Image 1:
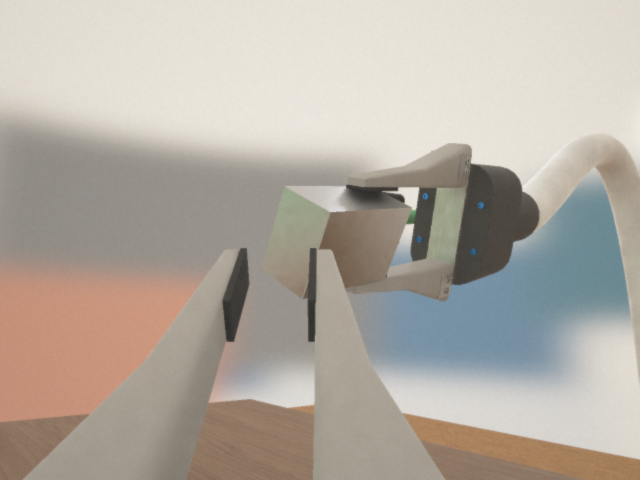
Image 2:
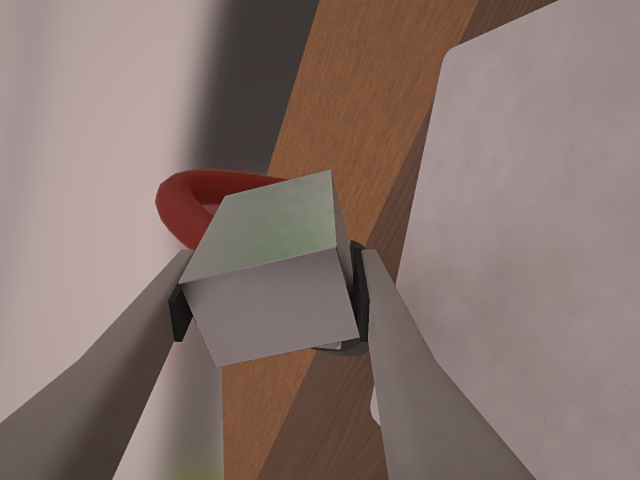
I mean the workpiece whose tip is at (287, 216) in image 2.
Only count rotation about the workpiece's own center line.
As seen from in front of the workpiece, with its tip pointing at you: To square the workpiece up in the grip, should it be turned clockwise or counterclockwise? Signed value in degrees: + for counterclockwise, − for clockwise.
14
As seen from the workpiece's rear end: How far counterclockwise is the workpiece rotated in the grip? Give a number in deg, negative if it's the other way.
14
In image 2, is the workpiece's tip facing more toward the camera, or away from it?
Away
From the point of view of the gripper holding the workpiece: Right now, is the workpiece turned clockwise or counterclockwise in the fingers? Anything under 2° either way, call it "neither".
Counterclockwise
